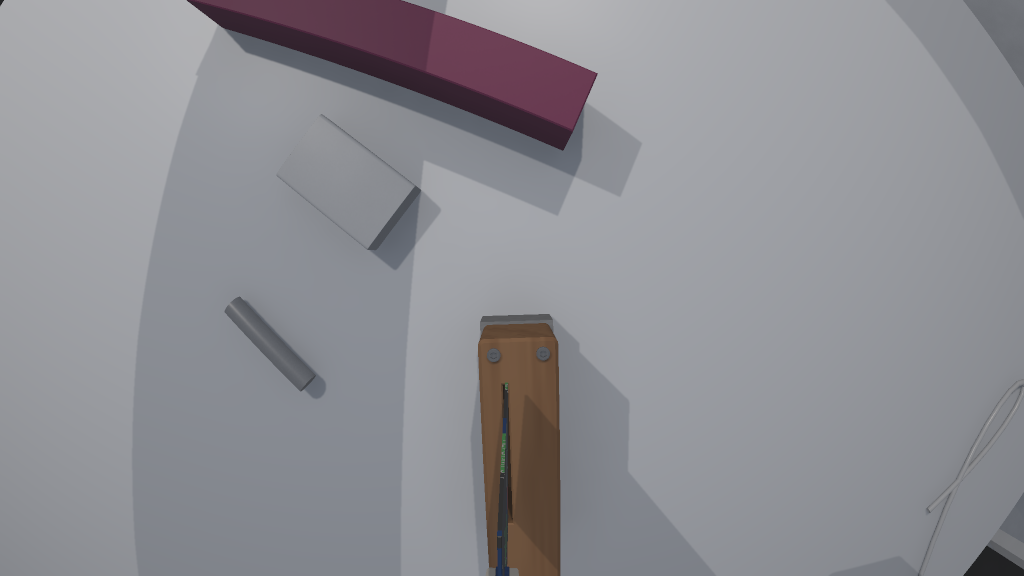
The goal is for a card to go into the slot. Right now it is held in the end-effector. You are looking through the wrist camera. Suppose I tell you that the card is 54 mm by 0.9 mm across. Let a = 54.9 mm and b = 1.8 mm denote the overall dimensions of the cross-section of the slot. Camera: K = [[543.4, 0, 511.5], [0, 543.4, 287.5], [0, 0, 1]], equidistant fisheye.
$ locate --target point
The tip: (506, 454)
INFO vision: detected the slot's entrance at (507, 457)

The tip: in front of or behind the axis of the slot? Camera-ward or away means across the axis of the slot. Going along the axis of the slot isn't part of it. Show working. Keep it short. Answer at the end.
Tip at (506, 454), slot at (507, 457)
Gap along the axis ≈ 7.4 mm
Pushed straight in, it lands at (506, 447)
Its miss has a component of 10.8 px toward the viewer
Scale that way ≈ 2.55 px/mm
Offset = 10.8 / 2.55 = 4.2 mm
So: in front
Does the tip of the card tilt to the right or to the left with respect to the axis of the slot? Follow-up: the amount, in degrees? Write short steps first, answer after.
Tip at (506, 454)
50 mm back along its center line: (504, 538)
If it were straight, that would be at (505, 521)
The difference has a component of 1.3 px to the left
At about 3.81 px/mm, that's 1.3 / 3.81 = 0.3 mm
Its back end leans asin(0.3 / 50) = 0° that way
So: 0°
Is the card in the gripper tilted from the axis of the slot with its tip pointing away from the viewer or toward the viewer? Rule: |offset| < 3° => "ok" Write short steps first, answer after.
Tip at (506, 454)
50 mm back along its center line: (504, 538)
If it were straight, that would be at (505, 521)
The difference has a component of 17.7 px away from the viewer
At about 3.21 px/mm, that's 17.7 / 3.21 = 5.5 mm
Its back end leans asin(5.5 / 50) = 6° that way, so its tip points toward the viewer
So: toward
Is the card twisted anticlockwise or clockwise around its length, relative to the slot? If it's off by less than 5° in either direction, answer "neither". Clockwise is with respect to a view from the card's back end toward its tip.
neither
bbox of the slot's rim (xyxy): [502, 386, 512, 522]
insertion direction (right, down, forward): [0.00, -0.06, 1.00]
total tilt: 6°
